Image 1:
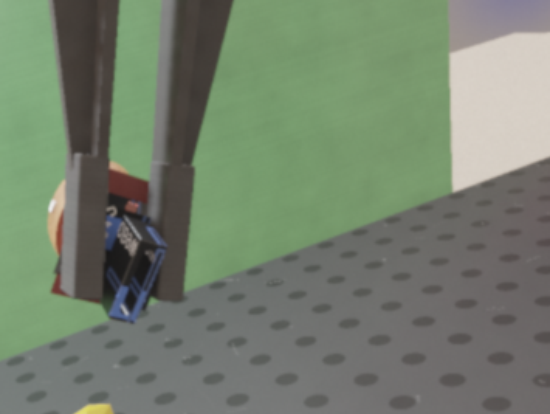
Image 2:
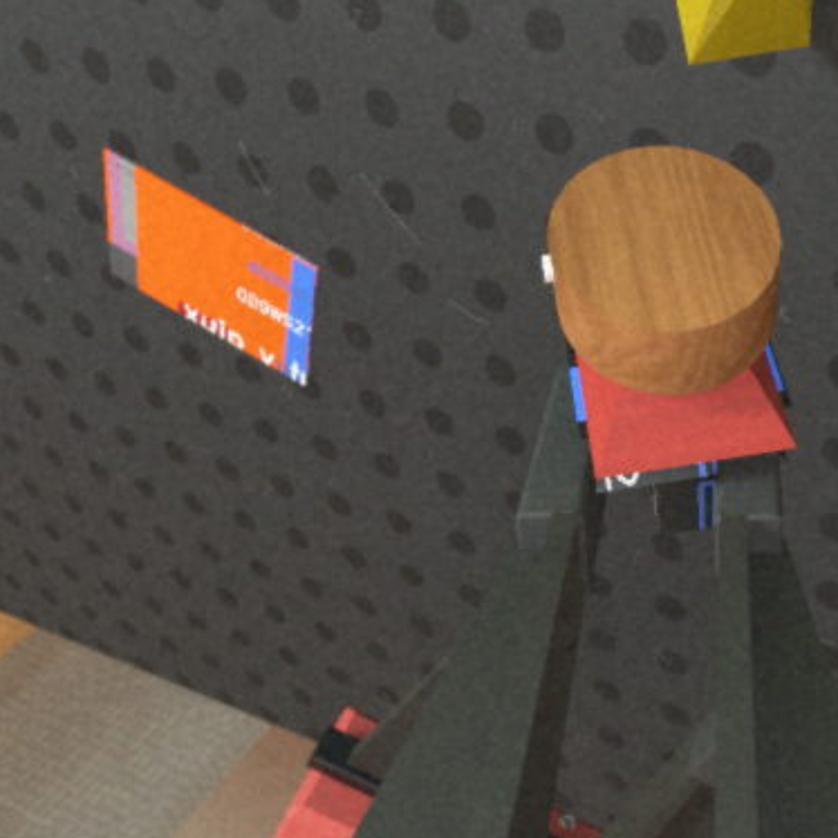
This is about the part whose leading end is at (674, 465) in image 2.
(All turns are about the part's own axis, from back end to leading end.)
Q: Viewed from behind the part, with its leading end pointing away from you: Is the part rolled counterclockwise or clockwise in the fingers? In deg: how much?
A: 12 degrees counterclockwise
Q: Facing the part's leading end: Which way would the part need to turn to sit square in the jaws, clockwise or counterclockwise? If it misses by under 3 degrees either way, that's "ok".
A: Counterclockwise
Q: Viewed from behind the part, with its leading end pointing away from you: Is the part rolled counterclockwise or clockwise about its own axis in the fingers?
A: Counterclockwise
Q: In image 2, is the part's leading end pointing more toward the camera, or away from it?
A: Away
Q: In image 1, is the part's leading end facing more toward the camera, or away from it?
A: Toward
